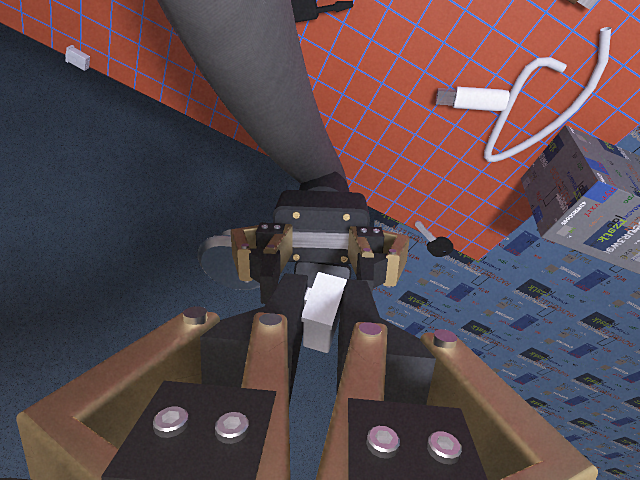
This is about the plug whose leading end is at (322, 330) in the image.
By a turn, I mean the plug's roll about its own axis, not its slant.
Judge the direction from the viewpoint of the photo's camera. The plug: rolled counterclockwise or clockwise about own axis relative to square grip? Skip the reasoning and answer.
Clockwise
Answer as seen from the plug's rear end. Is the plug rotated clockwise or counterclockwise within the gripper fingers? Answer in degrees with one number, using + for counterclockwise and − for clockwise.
-11.8
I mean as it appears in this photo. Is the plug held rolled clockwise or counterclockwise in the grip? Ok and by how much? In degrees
11.8° clockwise
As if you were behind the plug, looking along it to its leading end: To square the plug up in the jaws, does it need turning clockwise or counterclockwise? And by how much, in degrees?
11.8° counterclockwise
